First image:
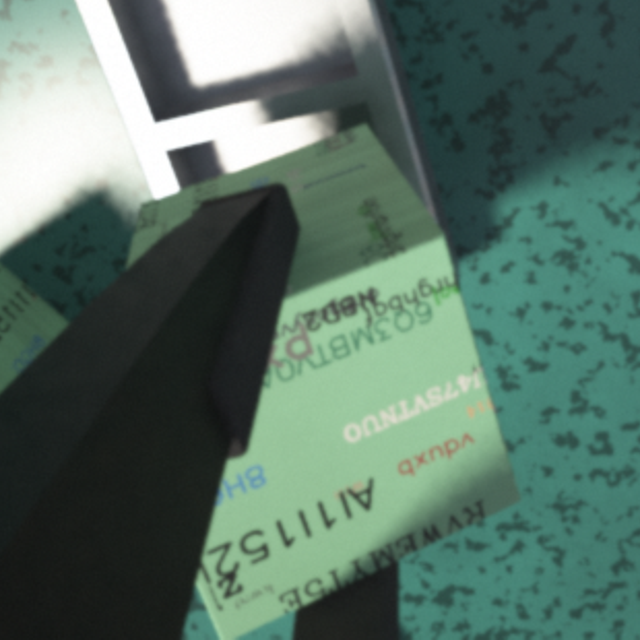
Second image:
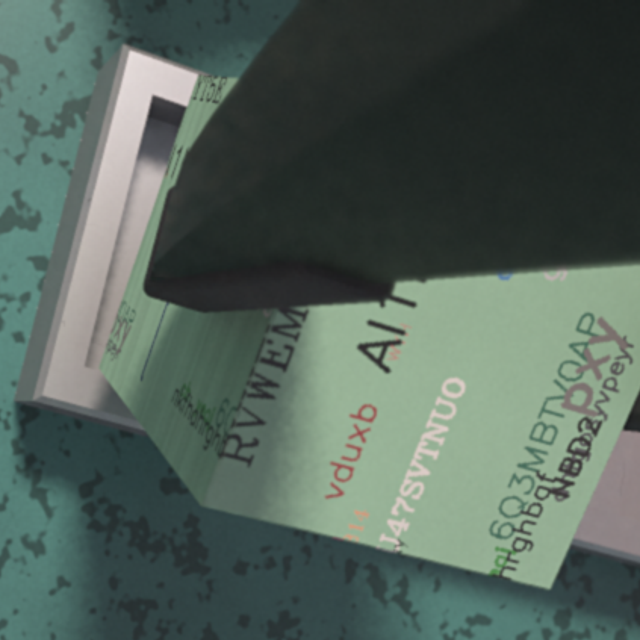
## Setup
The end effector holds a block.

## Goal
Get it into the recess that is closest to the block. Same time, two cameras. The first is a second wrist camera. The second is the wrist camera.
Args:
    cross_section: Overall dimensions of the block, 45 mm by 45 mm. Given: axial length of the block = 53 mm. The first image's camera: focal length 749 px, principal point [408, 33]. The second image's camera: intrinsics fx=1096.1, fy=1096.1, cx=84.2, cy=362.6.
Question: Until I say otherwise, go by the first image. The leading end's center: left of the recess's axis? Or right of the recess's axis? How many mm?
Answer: right, 2.2 mm
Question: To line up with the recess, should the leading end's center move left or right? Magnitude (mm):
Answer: left, 2.2 mm
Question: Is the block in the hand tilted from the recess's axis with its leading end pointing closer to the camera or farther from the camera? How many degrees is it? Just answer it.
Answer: farther, 12°
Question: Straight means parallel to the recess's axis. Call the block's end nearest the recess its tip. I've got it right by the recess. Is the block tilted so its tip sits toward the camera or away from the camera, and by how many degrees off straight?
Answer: Tip away from the camera, 12°
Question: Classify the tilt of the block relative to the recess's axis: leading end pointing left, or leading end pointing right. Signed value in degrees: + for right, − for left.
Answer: -14
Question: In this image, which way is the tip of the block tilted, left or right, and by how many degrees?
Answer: Left, 14 degrees
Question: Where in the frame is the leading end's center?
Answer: [291, 261]
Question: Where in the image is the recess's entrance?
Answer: [295, 219]
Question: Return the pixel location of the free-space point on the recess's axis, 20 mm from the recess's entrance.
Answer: [276, 272]
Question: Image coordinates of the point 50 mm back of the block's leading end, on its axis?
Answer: [329, 427]
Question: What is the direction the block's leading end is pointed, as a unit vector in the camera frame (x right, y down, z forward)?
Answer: [-0.25, -0.17, 0.95]
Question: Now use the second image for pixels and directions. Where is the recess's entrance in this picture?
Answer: [247, 268]
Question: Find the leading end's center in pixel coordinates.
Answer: [281, 267]
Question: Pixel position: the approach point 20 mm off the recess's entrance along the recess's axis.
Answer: [301, 252]
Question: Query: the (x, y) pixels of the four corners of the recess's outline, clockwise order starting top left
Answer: [152, 94], [396, 179], [339, 437], [83, 366]
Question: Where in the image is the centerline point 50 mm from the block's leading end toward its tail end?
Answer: [448, 355]
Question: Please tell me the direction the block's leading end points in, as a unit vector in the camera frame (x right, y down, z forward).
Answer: [-0.20, -0.27, 0.94]
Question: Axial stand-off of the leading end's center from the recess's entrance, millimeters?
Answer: 15.9 mm
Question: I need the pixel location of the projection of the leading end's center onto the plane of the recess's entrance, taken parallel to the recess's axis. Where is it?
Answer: [240, 279]
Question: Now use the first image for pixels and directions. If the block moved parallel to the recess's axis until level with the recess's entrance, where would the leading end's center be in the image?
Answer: [305, 220]
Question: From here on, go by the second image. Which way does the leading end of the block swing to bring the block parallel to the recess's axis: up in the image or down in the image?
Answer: down
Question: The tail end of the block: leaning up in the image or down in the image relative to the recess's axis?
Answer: down
